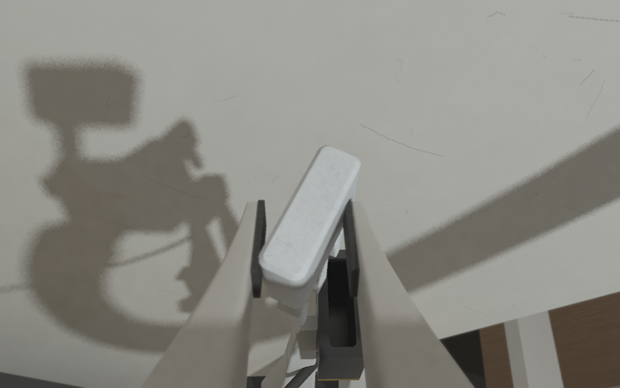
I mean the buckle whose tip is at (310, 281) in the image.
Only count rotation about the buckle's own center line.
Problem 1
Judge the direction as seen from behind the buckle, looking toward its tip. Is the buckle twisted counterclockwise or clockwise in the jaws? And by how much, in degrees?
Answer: Clockwise, 26.1°
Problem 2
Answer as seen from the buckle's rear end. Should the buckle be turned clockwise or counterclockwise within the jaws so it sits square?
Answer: Counterclockwise
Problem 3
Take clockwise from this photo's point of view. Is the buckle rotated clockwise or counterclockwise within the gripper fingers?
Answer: Clockwise
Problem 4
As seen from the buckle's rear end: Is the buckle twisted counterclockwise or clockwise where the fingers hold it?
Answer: Clockwise
